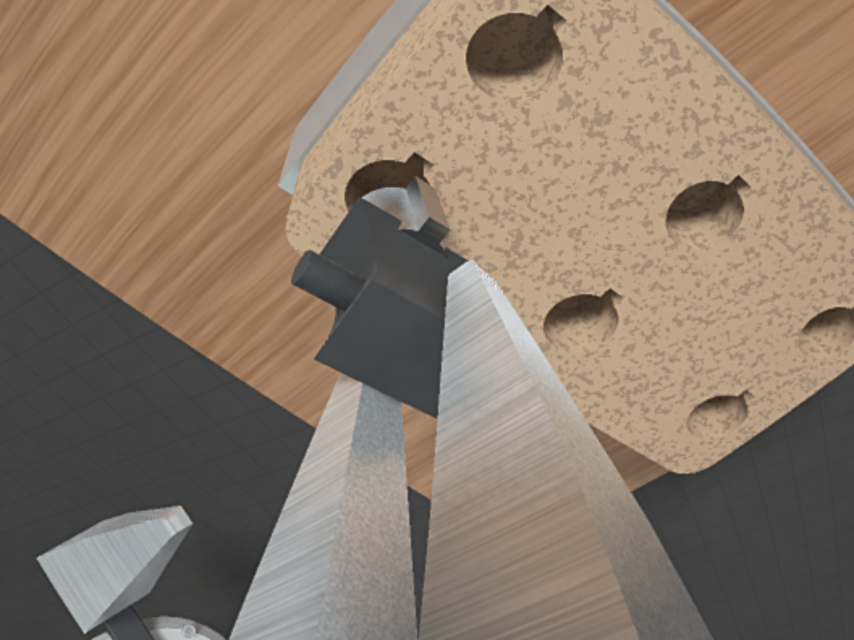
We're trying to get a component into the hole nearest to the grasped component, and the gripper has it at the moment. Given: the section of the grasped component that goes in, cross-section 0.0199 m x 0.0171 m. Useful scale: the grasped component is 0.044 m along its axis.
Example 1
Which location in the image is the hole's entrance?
[388, 198]
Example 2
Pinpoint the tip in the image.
[390, 227]
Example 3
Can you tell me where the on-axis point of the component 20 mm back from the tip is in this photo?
[401, 277]
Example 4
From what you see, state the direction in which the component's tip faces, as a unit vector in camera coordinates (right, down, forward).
[-0.13, -0.54, 0.83]
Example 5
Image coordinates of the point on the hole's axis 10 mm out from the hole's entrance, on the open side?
[386, 226]
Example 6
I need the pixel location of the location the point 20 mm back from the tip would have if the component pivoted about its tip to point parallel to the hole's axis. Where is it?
[386, 293]
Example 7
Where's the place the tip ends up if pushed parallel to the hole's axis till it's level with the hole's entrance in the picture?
[391, 205]
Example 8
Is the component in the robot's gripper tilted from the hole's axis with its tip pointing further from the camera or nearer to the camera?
further
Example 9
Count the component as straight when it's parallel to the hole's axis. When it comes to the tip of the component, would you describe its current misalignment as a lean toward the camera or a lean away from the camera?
Away
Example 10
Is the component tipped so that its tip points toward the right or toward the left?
Its tip points toward the left.
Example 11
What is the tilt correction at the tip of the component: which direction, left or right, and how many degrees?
Right, 7°
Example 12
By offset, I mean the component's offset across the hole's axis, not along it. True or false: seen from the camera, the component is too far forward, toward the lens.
False
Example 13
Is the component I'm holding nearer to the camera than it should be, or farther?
It's farther than it should be.
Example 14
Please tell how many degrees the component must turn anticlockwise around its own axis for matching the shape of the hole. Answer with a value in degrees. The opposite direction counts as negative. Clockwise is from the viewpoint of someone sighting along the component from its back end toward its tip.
-2
